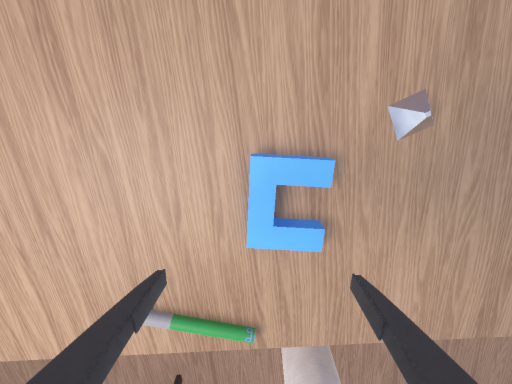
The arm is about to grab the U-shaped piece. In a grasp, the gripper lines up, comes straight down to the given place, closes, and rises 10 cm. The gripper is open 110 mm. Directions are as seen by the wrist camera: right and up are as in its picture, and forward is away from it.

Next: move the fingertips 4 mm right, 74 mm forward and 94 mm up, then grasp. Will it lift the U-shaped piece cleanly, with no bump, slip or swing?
No.

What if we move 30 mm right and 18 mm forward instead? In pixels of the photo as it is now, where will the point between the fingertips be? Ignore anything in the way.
[301, 268]

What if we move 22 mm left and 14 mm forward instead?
[224, 270]
